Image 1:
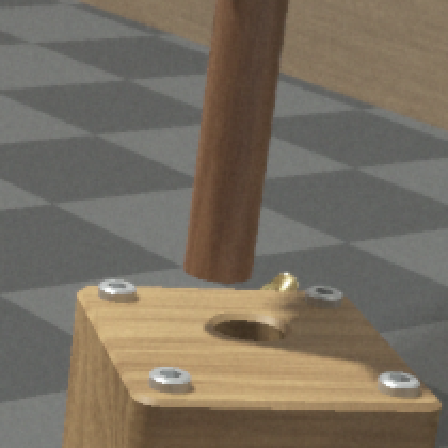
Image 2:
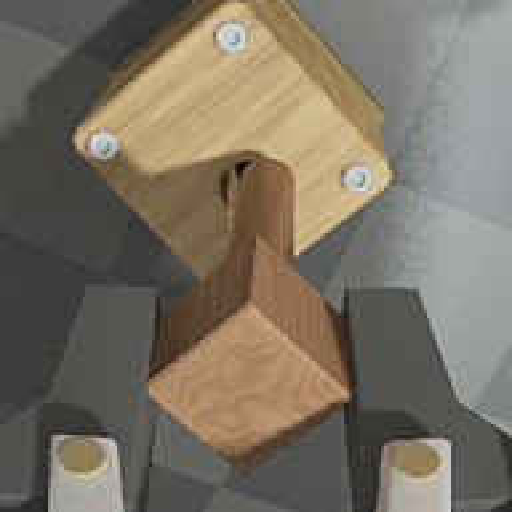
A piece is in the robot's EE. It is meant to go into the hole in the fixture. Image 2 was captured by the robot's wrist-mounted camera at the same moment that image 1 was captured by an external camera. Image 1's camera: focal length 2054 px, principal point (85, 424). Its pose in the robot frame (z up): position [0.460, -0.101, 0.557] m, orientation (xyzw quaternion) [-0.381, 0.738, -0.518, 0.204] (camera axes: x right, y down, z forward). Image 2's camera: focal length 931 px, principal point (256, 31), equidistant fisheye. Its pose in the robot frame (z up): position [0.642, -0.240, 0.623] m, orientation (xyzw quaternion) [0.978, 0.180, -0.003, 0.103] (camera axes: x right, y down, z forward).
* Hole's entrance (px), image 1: (250, 326)
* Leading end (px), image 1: (217, 271)
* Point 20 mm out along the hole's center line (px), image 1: (268, 192)
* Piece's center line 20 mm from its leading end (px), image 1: (235, 134)
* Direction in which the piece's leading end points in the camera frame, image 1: [-0.10, 0.92, 0.38]
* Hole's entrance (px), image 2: (246, 189)
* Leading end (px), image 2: (267, 183)
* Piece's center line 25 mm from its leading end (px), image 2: (262, 241)
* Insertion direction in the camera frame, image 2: [0.04, -0.20, 0.98]
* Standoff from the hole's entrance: 8 mm
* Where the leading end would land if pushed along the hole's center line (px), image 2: (269, 168)
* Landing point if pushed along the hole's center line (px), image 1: (210, 326)

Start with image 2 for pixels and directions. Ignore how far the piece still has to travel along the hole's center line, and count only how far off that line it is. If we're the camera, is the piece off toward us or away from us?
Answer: toward us

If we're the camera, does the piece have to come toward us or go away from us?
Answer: away from us

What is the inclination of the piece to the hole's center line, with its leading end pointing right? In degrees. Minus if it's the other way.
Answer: +0.2

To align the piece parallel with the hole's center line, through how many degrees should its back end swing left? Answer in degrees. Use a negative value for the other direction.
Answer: -0.2
